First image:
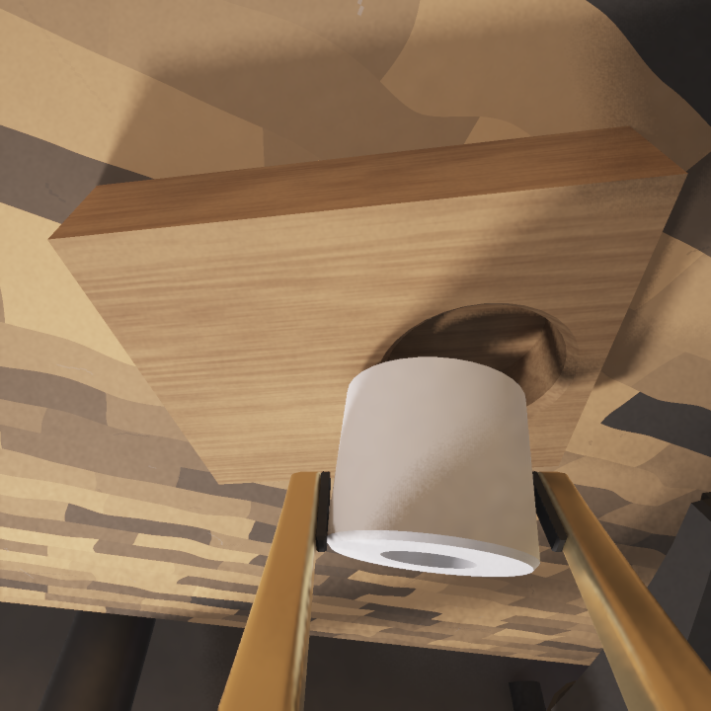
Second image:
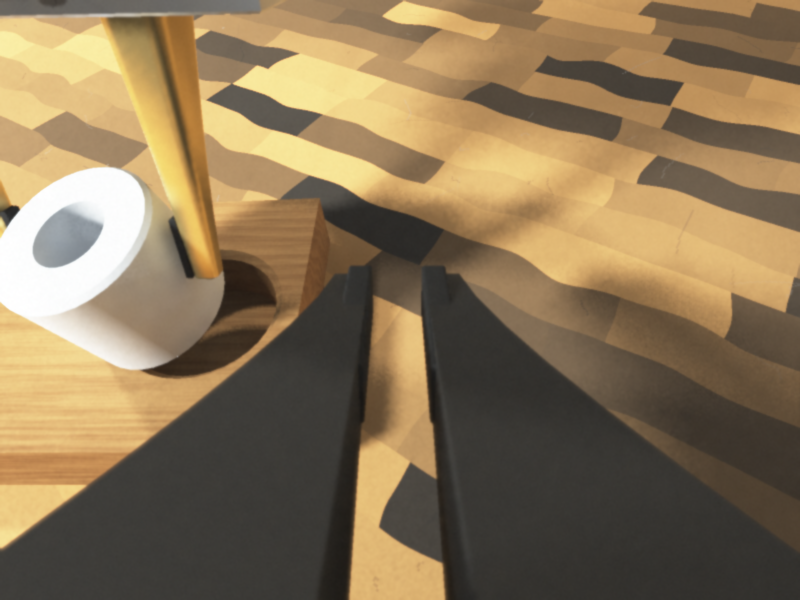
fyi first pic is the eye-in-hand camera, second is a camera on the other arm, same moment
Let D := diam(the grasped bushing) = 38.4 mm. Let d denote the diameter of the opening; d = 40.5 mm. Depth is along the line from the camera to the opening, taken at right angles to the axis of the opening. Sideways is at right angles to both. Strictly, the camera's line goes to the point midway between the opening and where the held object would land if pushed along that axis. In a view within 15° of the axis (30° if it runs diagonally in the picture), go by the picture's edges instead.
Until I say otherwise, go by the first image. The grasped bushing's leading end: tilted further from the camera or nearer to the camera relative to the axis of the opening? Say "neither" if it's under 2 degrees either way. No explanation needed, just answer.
Nearer
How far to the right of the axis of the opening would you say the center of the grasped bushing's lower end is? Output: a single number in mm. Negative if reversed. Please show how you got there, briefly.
Leading end at x=433, y=403, opening at x=474, y=379
Gap along the axis ≈ 4.8 mm
Pushed straight in, it lands at x=430, y=386
Its miss has a component of 44.1 px to the left
Scale that way ≈ 4.49 px/mm
Offset = 44.1 / 4.49 = 9.8 mm
Final answer: -9.8
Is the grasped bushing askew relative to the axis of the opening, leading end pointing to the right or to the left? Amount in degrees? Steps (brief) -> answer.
Leading end at x=433, y=403
30 mm back along its center line: x=428, y=548
If it were straight, that would be at x=454, y=540
The difference has a component of 29.9 px to the left
At about 5.6 px/mm, that's 29.9 / 5.6 = 5.3 mm
Its tail end leans asin(5.3 / 30) = 10° that way, so its leading end points to the right
Final answer: Right, 10 degrees
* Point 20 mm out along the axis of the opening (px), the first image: x=493, y=458
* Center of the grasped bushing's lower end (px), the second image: x=157, y=301
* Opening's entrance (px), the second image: x=200, y=308
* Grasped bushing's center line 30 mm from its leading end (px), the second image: x=74, y=238
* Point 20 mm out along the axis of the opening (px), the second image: x=171, y=257
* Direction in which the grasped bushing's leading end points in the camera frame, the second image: [0.23, 0.46, 0.86]
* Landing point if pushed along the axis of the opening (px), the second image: x=165, y=312
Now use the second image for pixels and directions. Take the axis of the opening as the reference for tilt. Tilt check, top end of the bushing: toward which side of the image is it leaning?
Left
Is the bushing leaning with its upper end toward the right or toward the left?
Its upper end is leaning toward the left.
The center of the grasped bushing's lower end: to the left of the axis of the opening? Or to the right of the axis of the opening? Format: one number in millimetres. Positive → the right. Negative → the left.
-8.4
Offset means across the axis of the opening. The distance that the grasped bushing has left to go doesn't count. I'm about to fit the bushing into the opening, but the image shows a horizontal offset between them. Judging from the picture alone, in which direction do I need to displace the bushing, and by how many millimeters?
Right, 8.4 mm.
